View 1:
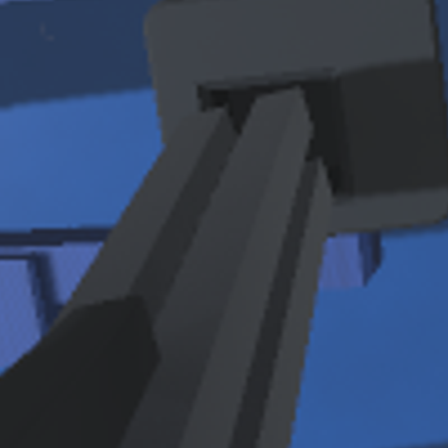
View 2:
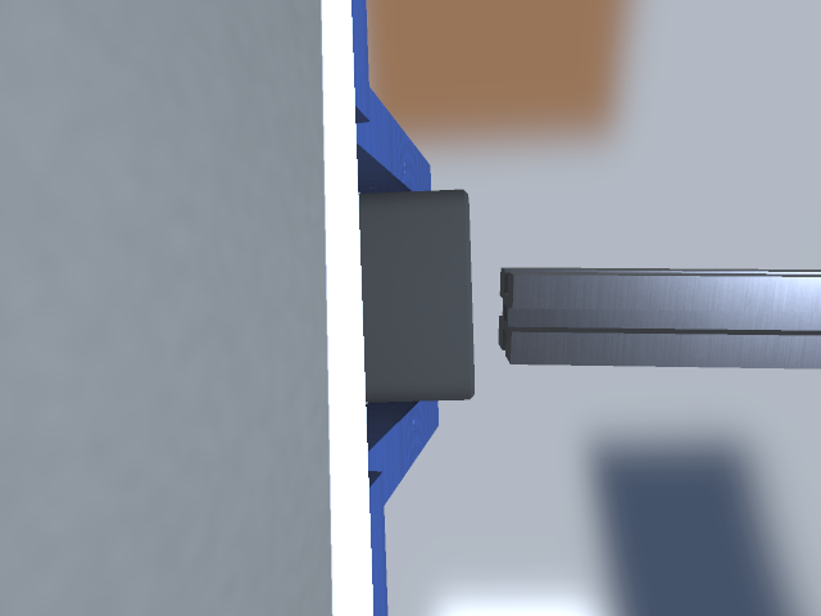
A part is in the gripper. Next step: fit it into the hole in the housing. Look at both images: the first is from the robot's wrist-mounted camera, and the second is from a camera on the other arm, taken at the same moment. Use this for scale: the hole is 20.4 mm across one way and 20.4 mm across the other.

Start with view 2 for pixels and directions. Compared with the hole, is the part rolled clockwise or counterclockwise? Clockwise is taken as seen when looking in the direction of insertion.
Counterclockwise
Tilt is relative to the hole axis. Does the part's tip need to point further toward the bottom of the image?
Yes
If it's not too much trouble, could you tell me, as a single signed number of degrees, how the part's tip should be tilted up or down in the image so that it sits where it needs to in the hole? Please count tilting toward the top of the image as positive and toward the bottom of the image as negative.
-2°
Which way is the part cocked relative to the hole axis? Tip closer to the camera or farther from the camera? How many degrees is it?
0 degrees
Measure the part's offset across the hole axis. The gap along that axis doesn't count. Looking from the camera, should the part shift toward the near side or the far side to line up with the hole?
Far side
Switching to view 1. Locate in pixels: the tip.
[258, 158]
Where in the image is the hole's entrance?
[277, 143]
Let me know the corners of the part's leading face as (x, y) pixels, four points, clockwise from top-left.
[182, 116], [300, 86], [333, 198], [218, 227]
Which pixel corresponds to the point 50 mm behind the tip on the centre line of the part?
[217, 267]
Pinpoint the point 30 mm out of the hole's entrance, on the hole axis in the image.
[256, 190]
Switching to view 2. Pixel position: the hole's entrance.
[466, 313]
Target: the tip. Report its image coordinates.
[505, 312]
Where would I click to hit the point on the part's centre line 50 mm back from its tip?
[719, 314]
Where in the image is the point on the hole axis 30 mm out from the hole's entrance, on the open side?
[590, 309]
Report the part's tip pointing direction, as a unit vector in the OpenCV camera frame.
[-1.00, -0.01, 0.04]
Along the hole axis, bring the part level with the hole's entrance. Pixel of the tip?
[466, 313]
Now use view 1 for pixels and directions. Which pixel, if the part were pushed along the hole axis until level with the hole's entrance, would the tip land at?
[265, 145]
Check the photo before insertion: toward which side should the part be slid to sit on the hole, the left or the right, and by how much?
The right, 2.1 mm
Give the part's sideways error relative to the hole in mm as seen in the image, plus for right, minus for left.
-2.1 mm
